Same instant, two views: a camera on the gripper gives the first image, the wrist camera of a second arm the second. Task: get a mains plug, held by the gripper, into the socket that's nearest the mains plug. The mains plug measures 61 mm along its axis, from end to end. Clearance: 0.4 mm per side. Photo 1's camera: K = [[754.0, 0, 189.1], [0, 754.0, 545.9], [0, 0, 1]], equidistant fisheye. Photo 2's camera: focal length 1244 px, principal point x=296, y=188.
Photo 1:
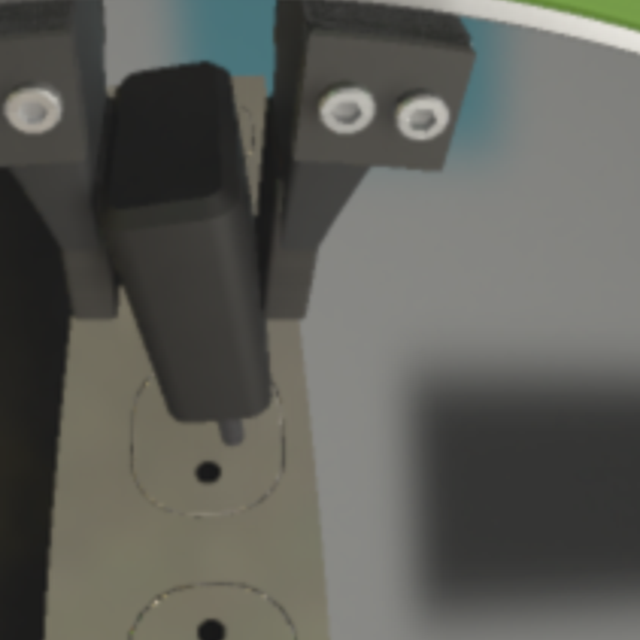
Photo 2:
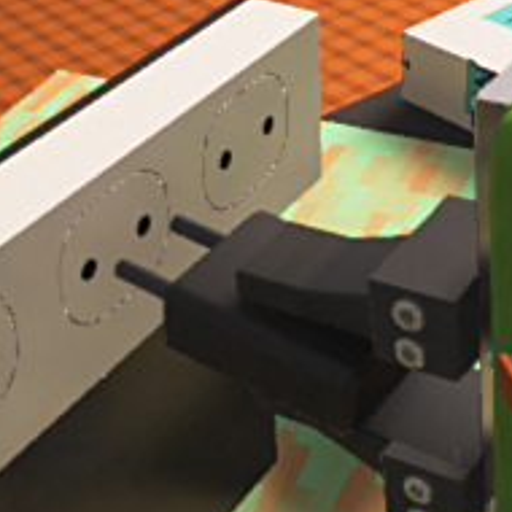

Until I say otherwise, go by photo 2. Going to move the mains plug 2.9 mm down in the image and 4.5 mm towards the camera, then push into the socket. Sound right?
No. That move goes the wrong way. Swing the mains plug's back end 4° up in the image and 4° towards the camera, pivoting on its tip. Shift the mains plug 2.9 mm down in the image and 4.5 mm away from the camera. Then push it straight in.
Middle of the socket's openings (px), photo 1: x=207, y=430
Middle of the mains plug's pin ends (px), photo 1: x=231, y=395
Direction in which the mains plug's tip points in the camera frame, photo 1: [0.18, 0.40, 0.90]
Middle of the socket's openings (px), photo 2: x=117, y=247
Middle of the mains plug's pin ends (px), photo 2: x=147, y=244
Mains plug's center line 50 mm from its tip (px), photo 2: x=348, y=338
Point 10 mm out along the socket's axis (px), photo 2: x=153, y=260
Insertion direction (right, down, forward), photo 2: [-0.84, -0.27, 0.46]
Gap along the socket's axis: 10.1 mm
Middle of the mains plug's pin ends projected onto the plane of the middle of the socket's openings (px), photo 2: x=110, y=230
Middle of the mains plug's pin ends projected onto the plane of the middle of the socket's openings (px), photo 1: x=233, y=424

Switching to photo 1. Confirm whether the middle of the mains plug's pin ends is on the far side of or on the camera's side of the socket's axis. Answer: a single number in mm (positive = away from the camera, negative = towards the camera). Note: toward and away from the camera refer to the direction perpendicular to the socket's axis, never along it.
1.0

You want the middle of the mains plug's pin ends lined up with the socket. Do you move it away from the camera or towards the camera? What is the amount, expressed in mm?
Towards, 1.0 mm
